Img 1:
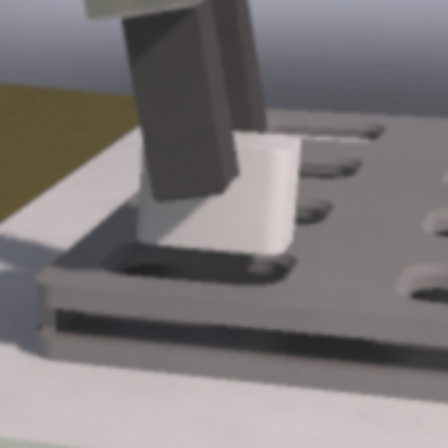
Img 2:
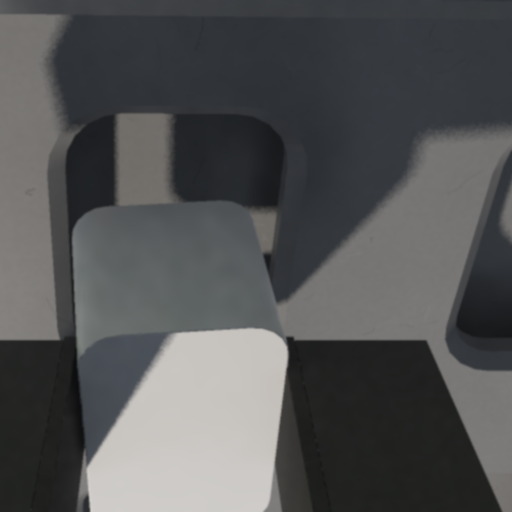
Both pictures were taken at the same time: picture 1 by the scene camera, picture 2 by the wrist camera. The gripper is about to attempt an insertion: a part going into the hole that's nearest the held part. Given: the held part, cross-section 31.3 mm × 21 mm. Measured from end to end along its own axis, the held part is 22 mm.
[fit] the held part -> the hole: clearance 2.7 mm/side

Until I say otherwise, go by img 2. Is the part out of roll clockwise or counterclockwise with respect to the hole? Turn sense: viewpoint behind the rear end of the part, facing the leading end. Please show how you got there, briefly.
Across its leading end, its midline runs from (78, 315) to (247, 304)
Matched to the hole, that would run from (78, 313) to (247, 306)
So it's rolled about 2° counterclockwise
=> Counterclockwise
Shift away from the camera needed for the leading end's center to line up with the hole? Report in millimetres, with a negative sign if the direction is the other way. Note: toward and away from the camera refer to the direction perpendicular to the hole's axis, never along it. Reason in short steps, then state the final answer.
Img 2: leading end at (163, 309), hole at (174, 256)
Img 1: leading end at (215, 239), hole at (198, 262)
Let g be the gap along the axis, d the offset away from img 2's camera, and s the offset to the right in img 2
s ≈ -1.9 mm
In img 2 it looks 6.4 mm out along the axis: 0.59 g + 0.81 d + 0.01 s = 6.4
In img 1 it looks 5.0 mm out along the axis: 0.96 g - 0.03 d + 0.27 s = 5.0
Solving: g = 5.9 mm, d = 3.7 mm
=> -3.7
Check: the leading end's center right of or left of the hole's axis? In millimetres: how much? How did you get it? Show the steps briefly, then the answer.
Leading end at (163, 309), hole at (174, 256)
Gap along the axis ≈ 5.9 mm
Pushed straight in, it lands at (161, 280)
Its miss has a component of 15.1 px left
Scale that way ≈ 7.9 px/mm
Offset = 15.1 / 7.9 = 1.9 mm
=> Left, 1.9 mm
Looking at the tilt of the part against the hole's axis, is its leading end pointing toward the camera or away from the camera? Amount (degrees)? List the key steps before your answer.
If it were straight, the part would be seen about 39° from end-on
It's seen about 41° from end-on
Its rear end leans 41 - 39 = 2° away from the camera, so its leading end points toward the camera
=> Toward, 2°
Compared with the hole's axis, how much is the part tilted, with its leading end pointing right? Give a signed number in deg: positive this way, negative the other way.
-3
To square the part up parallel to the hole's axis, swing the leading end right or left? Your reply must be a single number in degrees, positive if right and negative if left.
3
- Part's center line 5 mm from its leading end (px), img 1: (216, 216)
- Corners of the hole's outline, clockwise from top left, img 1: (100, 271), (132, 240), (293, 253), (271, 285)
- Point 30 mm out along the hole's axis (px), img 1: (203, 125)
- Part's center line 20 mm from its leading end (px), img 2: (181, 428)
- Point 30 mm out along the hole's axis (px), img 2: (191, 429)
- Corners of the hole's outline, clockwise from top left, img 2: (61, 122), (297, 122), (264, 363), (74, 366)
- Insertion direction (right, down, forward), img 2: [-0.06, -0.69, 0.72]
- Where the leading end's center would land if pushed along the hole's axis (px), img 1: (214, 265)
